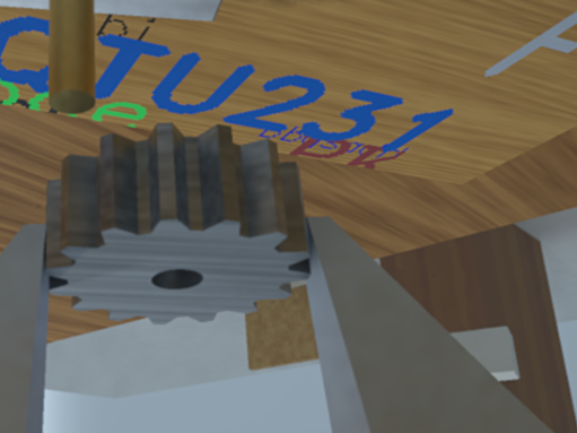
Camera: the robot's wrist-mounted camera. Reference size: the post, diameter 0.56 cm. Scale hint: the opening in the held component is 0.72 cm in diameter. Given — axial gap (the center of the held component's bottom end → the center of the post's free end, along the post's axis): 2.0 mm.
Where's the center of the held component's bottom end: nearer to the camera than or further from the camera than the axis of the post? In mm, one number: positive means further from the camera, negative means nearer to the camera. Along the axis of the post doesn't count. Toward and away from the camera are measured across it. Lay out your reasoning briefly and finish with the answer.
Leading end at (172, 194), post at (71, 102)
Gap along the axis ≈ 2.0 mm
Pushed straight on, it lands at (172, 181)
Its miss has a component of 80.9 px further from the camera
Scale that way ≈ 3.46 px/mm
Offset = 80.9 / 3.46 = 23.4 mm
=> 23.4
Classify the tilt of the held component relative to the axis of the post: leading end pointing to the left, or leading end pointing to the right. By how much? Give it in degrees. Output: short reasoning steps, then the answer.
Leading end at (172, 194)
10 mm back along its center line: (176, 257)
If it were straight, that would be at (175, 259)
The difference has a component of 0.0 px to the left
At about 7.13 px/mm, that's 0.0 / 7.13 = 0.0 mm
Its rear end leans asin(0.0 / 10) = 0° that way
=> 0°
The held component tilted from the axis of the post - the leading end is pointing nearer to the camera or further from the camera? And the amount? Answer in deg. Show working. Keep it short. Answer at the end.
Leading end at (172, 194)
10 mm back along its center line: (176, 257)
If it were straight, that would be at (175, 259)
The difference has a component of 2.3 px nearer to the camera
At about 2.3 px/mm, that's 2.3 / 2.3 = 1.0 mm
Its rear end leans asin(1.0 / 10) = 6° that way, so its leading end points further from the camera
=> 6° further
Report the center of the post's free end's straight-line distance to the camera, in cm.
9.4 cm
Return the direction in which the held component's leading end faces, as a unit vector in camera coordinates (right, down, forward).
[-0.02, -0.91, 0.41]
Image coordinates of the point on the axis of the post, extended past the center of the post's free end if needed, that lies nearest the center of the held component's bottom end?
(71, 117)
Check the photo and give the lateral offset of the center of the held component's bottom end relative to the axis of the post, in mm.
26.7
